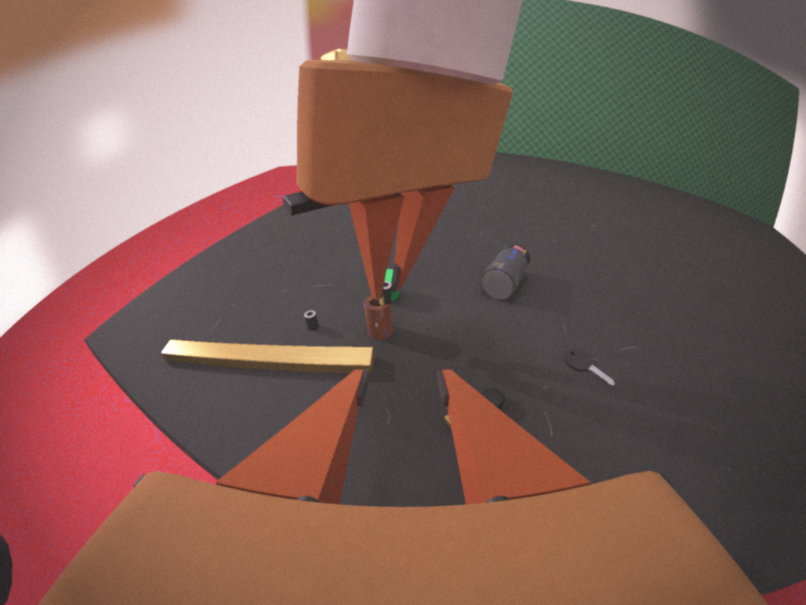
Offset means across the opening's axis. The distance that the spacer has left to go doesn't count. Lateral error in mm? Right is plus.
5.4 mm
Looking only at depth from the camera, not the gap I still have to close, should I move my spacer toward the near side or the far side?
Toward the far side.
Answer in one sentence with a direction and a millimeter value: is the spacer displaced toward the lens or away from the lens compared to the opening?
It is displaced 9.0 mm toward the lens.
